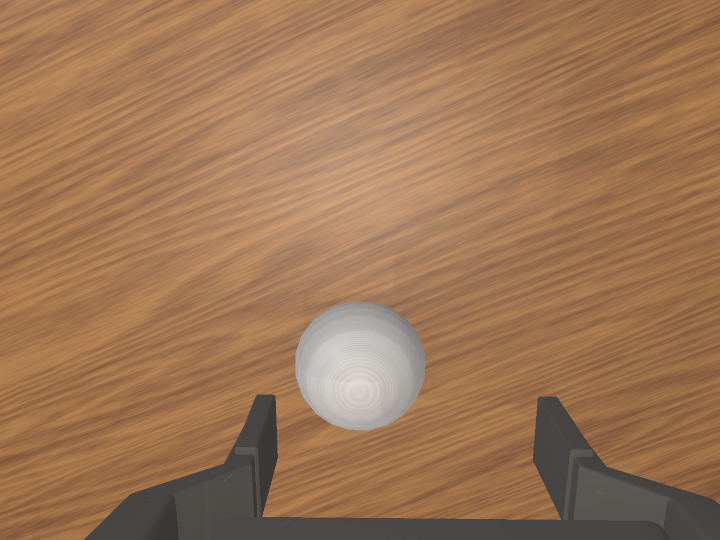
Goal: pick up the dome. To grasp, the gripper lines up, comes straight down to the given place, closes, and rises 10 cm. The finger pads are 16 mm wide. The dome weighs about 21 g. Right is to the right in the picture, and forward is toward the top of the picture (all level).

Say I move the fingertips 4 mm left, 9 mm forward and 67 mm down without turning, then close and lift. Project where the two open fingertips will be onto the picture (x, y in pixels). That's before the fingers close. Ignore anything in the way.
(291, 313) and (474, 314)

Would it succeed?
No

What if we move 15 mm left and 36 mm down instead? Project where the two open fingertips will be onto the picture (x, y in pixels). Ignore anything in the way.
(248, 370) and (458, 371)

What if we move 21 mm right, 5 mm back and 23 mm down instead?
(359, 402) and (583, 403)

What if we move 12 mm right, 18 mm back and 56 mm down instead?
(335, 393) and (521, 394)

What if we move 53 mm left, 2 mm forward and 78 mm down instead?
(170, 320) and (341, 321)

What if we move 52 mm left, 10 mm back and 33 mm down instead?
(130, 401) and (340, 402)

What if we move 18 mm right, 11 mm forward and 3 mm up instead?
(345, 394) and (614, 396)

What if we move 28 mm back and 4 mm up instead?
(278, 529) and (530, 531)
